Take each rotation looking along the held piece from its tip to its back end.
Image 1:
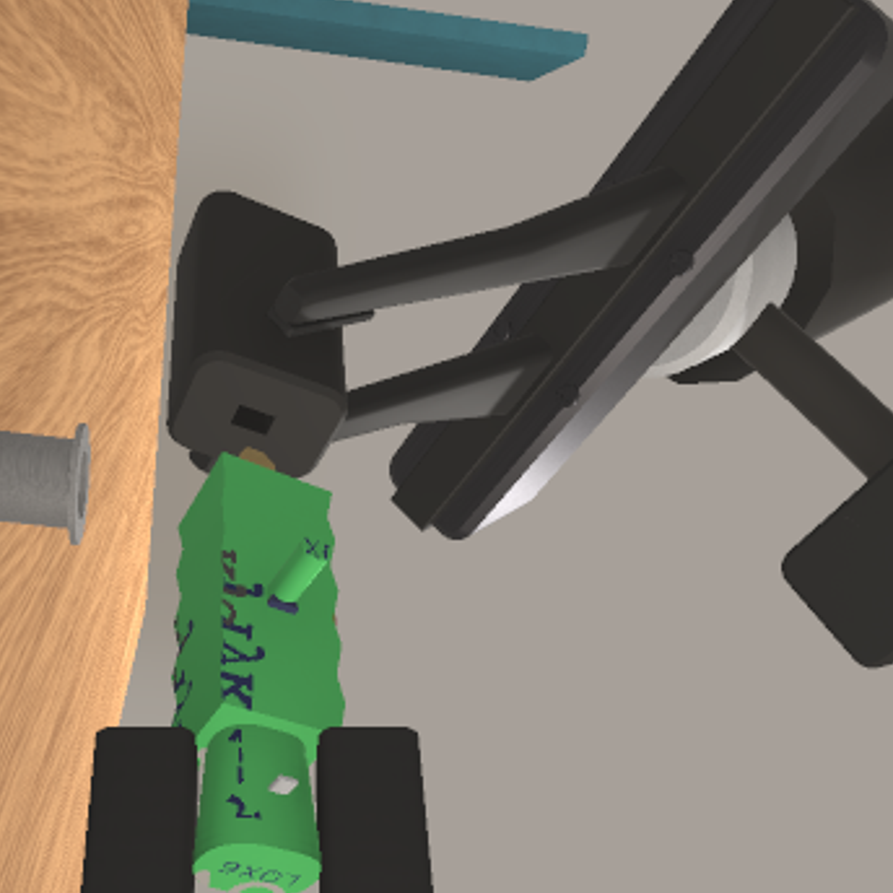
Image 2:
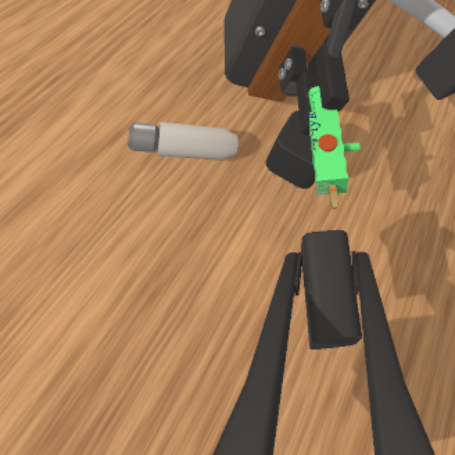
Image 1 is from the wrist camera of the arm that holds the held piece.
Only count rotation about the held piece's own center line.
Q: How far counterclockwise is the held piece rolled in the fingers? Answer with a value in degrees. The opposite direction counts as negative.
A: +26

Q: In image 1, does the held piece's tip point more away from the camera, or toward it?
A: away
